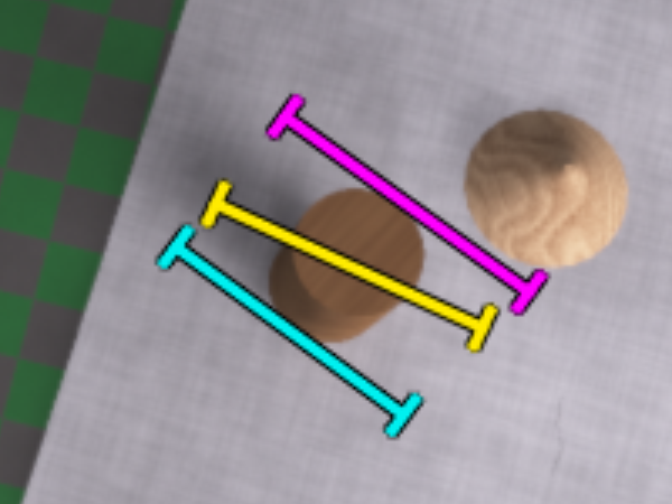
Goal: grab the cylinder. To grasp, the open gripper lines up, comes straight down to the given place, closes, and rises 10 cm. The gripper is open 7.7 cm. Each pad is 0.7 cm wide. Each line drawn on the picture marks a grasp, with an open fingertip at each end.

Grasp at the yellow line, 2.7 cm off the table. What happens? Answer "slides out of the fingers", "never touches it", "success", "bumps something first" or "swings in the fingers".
success
